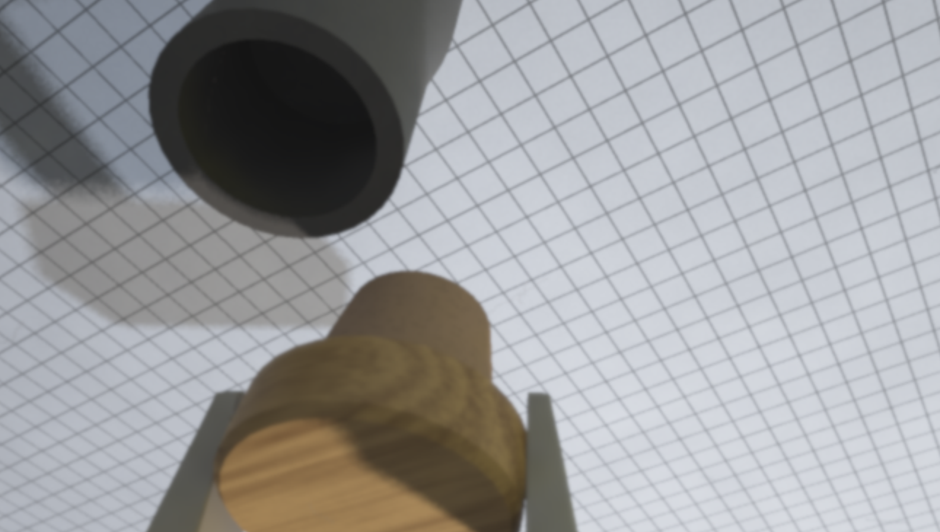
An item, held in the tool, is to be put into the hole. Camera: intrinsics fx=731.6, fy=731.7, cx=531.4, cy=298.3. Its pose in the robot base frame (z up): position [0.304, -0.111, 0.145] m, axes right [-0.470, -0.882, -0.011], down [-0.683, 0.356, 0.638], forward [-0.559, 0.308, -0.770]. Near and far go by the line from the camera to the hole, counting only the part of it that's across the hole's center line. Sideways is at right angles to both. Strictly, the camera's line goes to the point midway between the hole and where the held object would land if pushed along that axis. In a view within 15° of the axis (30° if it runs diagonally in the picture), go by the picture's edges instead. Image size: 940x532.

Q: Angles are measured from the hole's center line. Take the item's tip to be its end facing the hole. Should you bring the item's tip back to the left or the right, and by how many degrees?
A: The left, 3°
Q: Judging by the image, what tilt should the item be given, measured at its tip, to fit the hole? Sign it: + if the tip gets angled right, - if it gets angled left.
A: -3°
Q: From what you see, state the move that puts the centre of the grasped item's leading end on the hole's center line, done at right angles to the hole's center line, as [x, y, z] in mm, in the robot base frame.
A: [25.2, 3.3, 0.0]
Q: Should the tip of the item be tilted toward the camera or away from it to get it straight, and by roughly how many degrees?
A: Away from the camera, 2°
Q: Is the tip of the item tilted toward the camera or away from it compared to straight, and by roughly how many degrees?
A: Toward the camera, 2°
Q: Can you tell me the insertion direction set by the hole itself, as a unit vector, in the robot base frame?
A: [0.00, 0.00, -1.00]
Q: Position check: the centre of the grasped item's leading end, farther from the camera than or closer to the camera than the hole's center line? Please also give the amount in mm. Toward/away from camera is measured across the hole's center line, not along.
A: 13 mm farther
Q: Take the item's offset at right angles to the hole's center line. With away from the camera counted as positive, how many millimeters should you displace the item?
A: -13 mm
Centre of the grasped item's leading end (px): (419, 326)
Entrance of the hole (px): (279, 135)
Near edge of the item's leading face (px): (443, 276)
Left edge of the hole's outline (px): (178, 98)
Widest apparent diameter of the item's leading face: 144 px
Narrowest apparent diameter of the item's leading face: 103 px
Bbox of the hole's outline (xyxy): [178, 39, 376, 217]
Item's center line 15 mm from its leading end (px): (392, 423)
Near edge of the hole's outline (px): (300, 48)
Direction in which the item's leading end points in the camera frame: [0.07, -0.64, 0.76]
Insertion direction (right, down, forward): [0.01, -0.64, 0.77]
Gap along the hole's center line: 9 mm
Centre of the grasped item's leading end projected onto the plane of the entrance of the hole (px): (428, 282)
